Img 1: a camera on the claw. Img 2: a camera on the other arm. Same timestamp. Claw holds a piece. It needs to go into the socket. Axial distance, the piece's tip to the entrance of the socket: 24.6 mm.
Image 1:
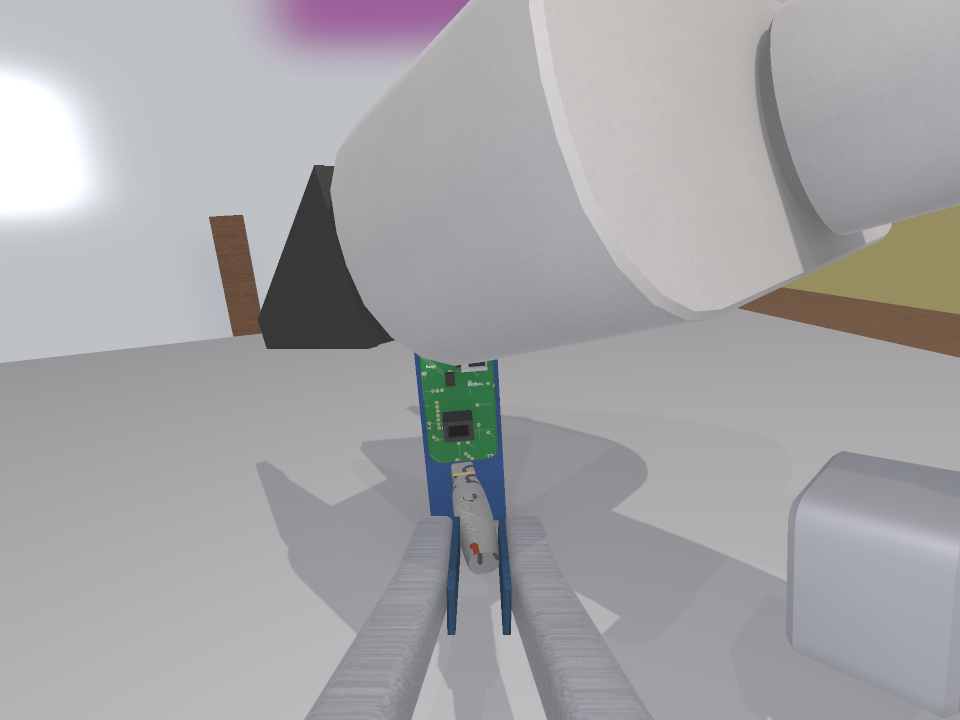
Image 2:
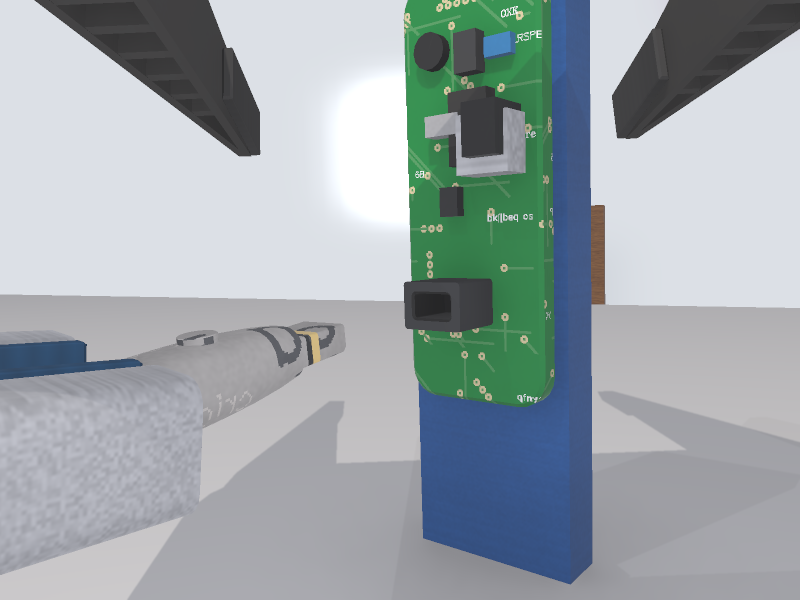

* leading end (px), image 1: [461, 467]
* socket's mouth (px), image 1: [458, 431]
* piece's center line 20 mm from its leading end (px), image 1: [470, 505]
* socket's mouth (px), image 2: [431, 306]
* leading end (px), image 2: [327, 334]
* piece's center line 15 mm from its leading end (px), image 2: [248, 363]
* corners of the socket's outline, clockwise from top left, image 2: [413, 293], [449, 294], [449, 320], [413, 317]
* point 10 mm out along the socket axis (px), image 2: [393, 312]
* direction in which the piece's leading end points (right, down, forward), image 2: [0.55, -0.19, 0.82]
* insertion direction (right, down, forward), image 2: [0.62, -0.09, 0.78]
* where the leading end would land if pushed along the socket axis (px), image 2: [432, 315]
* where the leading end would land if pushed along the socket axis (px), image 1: [459, 435]
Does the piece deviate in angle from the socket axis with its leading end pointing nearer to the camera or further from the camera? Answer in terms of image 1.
nearer
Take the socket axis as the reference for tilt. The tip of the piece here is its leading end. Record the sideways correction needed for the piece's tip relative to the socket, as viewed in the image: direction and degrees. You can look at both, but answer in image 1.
Right, 5°
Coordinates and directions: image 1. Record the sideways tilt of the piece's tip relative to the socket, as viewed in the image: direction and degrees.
Left, 5°
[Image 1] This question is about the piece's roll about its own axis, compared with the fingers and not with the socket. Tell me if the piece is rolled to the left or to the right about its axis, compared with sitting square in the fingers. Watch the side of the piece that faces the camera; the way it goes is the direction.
left
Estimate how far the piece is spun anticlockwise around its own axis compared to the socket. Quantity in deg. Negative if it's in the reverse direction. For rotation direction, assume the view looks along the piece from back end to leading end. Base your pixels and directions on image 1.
0
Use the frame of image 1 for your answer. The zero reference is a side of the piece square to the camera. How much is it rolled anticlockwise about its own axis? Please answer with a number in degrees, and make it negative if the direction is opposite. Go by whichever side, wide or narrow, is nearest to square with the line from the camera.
-8
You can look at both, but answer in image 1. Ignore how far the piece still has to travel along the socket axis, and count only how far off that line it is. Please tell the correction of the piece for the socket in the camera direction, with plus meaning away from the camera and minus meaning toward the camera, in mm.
-2 mm
